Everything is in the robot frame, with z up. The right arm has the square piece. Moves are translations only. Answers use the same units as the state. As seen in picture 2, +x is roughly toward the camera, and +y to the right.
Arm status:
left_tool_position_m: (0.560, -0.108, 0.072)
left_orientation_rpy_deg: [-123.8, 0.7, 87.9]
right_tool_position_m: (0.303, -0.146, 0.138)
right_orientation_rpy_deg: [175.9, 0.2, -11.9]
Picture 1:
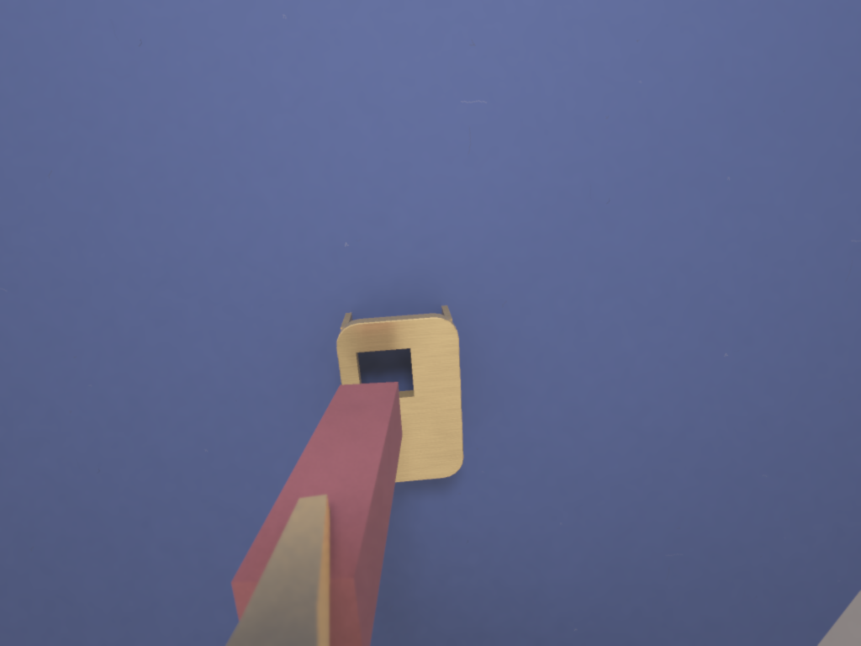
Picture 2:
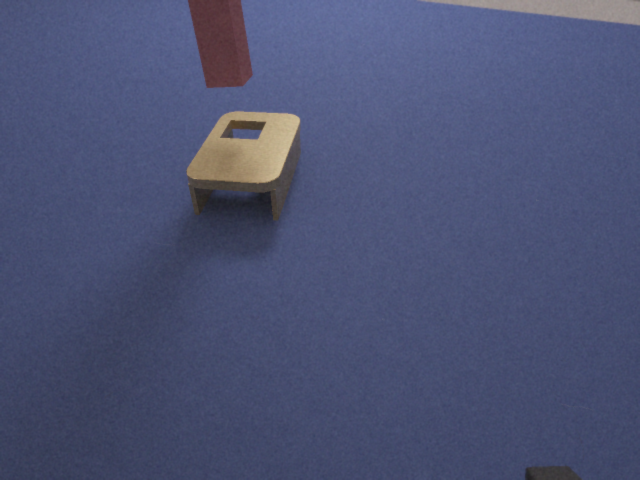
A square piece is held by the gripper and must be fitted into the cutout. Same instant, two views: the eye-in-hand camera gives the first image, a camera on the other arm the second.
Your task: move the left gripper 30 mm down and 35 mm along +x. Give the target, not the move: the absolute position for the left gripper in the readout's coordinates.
(0.595, -0.108, 0.042)
